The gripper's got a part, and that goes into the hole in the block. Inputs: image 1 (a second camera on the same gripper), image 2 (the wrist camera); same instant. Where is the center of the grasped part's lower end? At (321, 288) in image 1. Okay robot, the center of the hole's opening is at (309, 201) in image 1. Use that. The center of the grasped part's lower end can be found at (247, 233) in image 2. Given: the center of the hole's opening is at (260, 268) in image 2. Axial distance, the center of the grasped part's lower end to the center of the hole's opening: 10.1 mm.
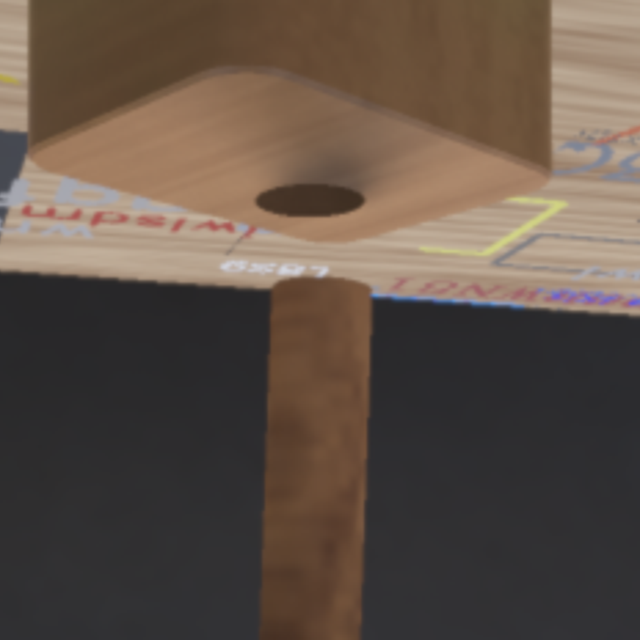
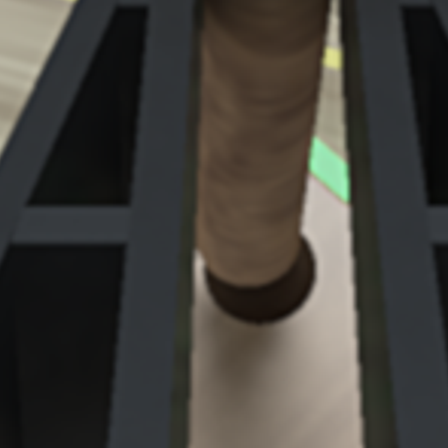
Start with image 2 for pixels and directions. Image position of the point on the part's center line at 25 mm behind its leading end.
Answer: (256, 132)
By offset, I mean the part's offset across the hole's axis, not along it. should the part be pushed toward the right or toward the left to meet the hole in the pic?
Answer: toward the right
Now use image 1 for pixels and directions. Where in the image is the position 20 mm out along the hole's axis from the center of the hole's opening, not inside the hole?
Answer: (310, 374)
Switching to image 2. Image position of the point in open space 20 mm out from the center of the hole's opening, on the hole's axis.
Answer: (260, 196)
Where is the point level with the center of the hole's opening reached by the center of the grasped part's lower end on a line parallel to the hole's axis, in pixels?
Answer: (248, 269)
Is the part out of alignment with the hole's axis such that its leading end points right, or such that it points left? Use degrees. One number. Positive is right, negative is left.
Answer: -2.0
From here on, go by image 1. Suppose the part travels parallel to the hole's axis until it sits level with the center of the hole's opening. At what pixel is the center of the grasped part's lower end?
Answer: (321, 201)
